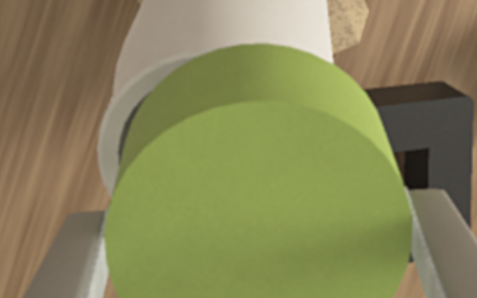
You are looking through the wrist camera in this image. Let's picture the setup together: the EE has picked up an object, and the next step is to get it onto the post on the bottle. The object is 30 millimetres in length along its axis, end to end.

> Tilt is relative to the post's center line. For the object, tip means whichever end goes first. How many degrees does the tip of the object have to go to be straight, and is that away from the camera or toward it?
2°, toward the camera

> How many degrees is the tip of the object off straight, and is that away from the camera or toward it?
2°, away from the camera

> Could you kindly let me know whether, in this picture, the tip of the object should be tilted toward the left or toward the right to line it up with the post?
The tip should be tilted toward the right.

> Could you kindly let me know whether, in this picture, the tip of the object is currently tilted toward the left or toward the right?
The tip is tilted toward the left.

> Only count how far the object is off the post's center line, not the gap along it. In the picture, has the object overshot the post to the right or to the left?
It has overshot to the right.
